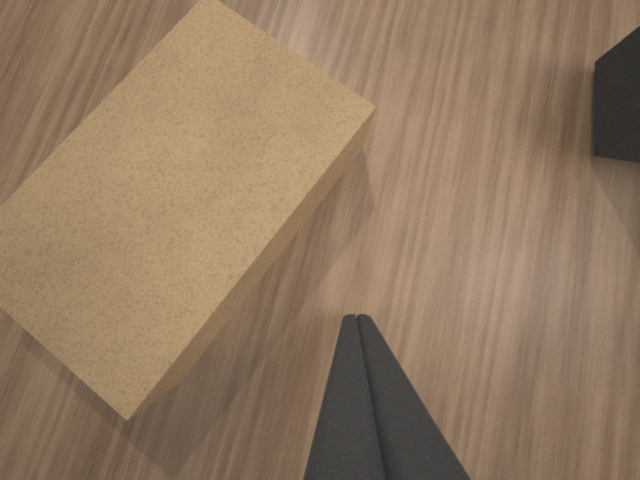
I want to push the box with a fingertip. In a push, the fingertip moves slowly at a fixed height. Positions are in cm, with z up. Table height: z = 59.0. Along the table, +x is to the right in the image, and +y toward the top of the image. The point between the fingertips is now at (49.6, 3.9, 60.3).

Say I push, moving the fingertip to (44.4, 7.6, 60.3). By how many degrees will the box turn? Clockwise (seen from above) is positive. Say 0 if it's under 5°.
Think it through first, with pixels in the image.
The push goes from (356, 317) to (232, 227).
In the image, it goes mostly left.
The center of mass is at (192, 194).
The push's line passes through the center of mass.
Pushing left, through the center of mass, slides it with almost no turn.
Answer: 0

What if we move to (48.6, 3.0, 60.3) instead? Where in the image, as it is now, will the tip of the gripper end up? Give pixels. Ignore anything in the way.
(332, 343)

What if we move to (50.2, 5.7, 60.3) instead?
(370, 273)

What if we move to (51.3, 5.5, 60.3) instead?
(399, 279)

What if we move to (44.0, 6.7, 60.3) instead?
(220, 248)
